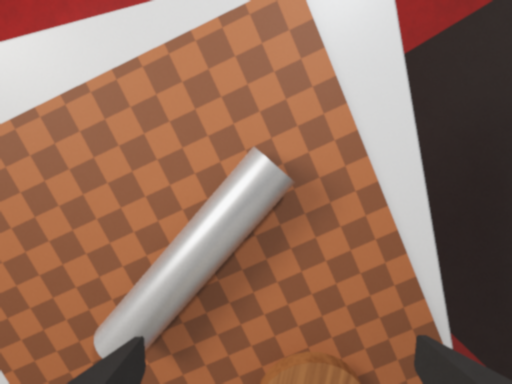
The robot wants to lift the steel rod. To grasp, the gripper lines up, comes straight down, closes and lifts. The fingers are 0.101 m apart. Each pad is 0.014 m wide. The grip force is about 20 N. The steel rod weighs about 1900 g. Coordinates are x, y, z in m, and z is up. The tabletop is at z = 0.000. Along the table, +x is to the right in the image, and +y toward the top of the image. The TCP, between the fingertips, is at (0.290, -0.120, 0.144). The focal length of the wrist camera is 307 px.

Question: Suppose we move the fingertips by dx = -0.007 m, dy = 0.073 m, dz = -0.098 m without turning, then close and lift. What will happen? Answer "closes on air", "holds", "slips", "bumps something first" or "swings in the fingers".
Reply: closes on air

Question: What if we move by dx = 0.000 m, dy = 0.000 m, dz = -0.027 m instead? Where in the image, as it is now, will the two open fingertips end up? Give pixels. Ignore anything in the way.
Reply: (165, 313) and (384, 312)
